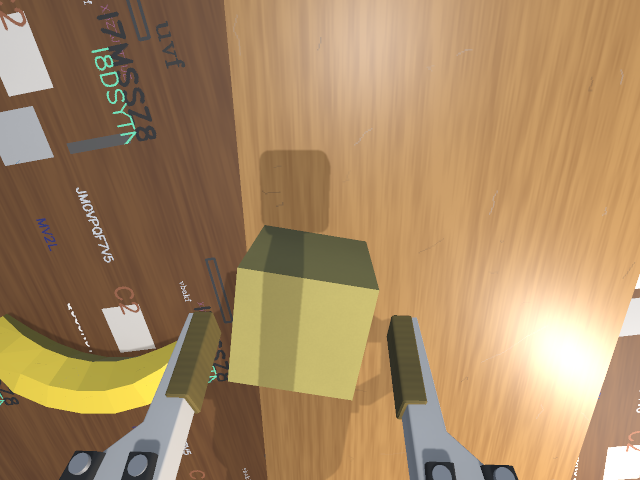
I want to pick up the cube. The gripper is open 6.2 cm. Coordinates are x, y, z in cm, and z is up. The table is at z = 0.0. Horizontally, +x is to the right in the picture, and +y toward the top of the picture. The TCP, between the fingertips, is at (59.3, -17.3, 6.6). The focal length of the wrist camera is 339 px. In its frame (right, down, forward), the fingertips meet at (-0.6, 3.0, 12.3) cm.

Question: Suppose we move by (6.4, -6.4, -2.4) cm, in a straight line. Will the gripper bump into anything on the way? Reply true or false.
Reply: true
